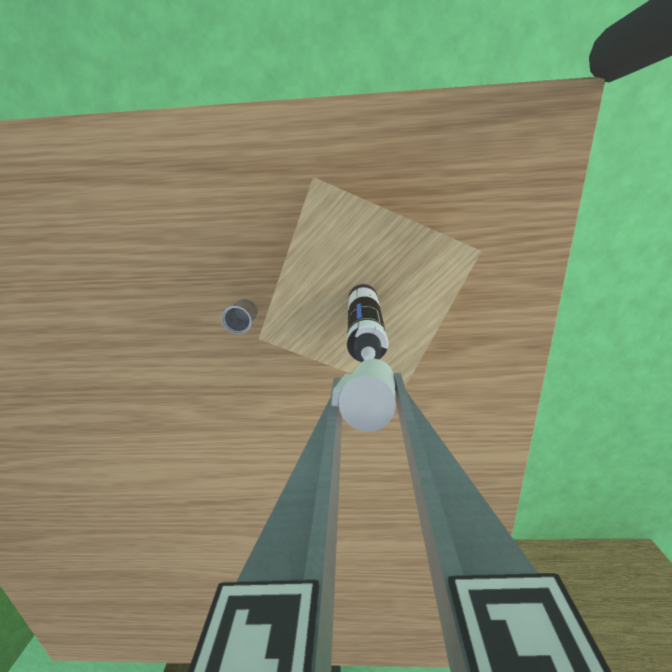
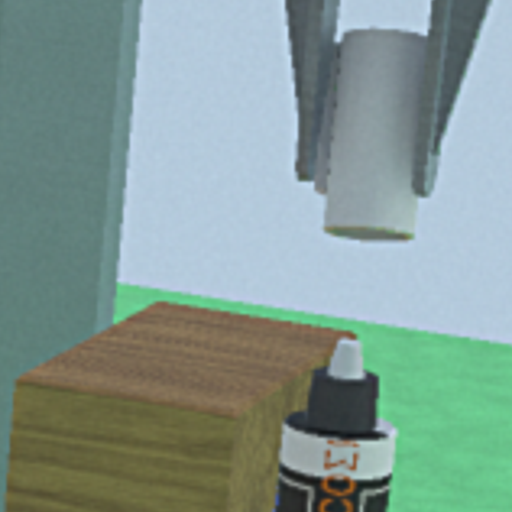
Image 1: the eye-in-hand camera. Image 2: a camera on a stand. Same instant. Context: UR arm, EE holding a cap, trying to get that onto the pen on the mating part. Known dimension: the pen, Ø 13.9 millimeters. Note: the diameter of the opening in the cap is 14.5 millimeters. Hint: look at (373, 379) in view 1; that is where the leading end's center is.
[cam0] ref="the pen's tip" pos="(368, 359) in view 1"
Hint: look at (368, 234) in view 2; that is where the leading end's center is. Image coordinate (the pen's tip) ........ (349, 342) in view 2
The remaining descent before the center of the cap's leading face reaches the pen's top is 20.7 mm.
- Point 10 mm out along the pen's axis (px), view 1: (369, 369)
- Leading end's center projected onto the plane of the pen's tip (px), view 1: (371, 356)
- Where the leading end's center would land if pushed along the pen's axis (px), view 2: (356, 341)
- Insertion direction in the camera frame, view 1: [0.03, -0.38, 0.92]
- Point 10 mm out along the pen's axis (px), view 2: (355, 290)

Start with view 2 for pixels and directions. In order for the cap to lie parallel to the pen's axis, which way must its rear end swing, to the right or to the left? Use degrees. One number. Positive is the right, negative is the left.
1

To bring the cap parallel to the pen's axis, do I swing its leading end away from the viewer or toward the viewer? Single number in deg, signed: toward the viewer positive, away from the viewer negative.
-20

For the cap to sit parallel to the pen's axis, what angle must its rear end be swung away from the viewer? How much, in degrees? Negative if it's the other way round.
-20
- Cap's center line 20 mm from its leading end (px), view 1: (370, 390)

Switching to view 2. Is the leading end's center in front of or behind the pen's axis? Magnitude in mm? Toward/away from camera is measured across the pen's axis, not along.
Behind, 0.8 mm

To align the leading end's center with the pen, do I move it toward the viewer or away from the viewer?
Toward
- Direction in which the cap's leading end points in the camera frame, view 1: [0.15, -0.06, 0.99]
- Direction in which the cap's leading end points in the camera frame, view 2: [-0.10, 0.99, -0.04]
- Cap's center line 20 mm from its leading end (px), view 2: (378, 129)

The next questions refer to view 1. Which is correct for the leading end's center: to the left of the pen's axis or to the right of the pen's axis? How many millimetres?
Right, 1.1 mm
